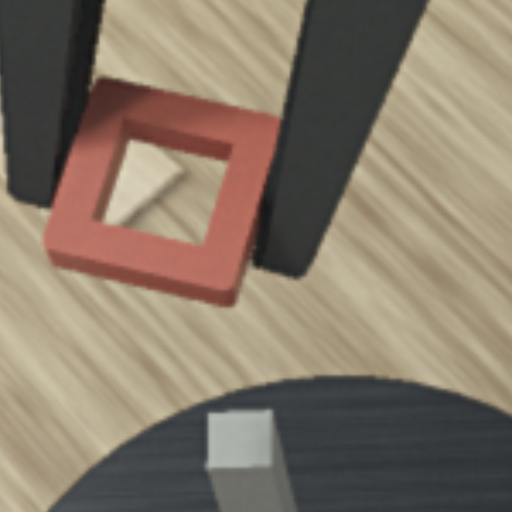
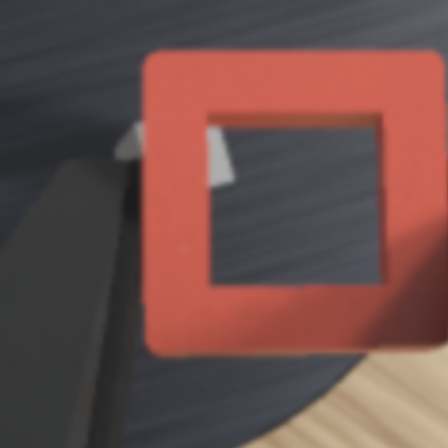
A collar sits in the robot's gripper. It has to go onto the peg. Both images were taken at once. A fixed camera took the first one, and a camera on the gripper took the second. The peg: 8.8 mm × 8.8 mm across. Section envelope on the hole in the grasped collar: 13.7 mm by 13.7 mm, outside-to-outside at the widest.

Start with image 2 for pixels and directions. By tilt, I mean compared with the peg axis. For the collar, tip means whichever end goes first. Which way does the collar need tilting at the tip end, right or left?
Left

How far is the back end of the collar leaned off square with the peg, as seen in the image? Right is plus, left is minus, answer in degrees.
-5.8°

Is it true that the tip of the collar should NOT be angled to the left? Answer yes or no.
no

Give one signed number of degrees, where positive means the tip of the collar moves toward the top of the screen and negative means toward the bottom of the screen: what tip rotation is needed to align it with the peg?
8.5

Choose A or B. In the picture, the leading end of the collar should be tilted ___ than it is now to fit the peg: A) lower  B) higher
B

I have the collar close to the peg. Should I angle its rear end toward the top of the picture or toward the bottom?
Bottom

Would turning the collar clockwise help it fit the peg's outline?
No.

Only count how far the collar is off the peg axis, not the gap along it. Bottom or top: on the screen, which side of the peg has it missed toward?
bottom

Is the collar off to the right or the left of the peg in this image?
The right
